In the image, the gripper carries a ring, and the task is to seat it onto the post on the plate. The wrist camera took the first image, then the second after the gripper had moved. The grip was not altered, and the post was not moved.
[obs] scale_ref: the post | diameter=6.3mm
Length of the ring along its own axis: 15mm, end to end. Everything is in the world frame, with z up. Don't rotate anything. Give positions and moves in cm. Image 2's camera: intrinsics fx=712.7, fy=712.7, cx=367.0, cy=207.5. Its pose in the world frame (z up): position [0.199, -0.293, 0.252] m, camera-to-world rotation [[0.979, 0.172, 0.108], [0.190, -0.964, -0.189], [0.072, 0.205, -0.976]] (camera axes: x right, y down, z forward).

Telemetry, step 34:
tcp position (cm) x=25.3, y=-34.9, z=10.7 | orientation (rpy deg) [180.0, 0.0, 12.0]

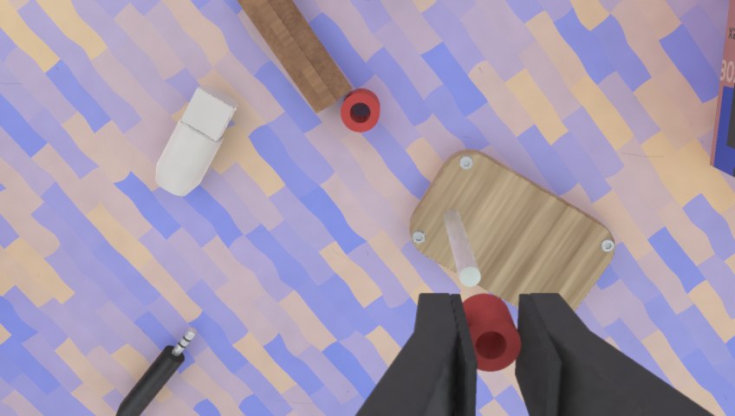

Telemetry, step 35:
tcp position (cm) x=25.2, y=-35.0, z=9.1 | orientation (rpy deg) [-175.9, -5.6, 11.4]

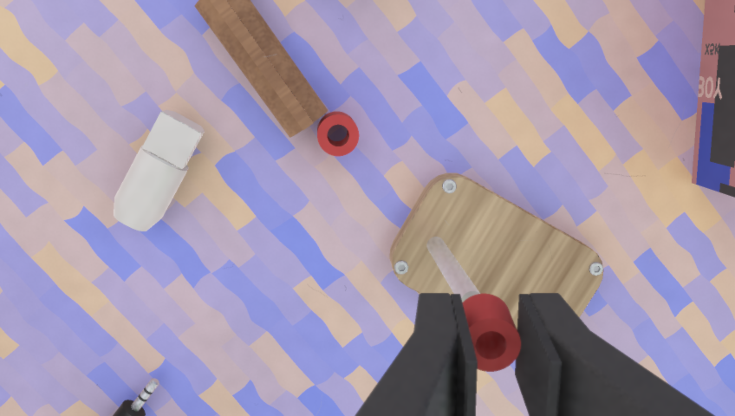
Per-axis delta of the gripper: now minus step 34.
x=-0.1, y=-0.1, z=-1.6
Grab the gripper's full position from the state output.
x=25.2, y=-35.0, z=9.1
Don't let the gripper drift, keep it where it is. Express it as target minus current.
x=0.0, y=0.0, z=0.0
